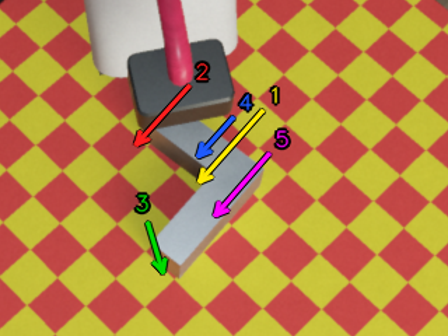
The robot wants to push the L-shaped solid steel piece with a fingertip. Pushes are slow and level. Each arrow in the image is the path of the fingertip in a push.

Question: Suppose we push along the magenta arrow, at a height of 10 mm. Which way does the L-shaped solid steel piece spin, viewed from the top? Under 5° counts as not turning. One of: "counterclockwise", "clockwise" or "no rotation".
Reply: clockwise
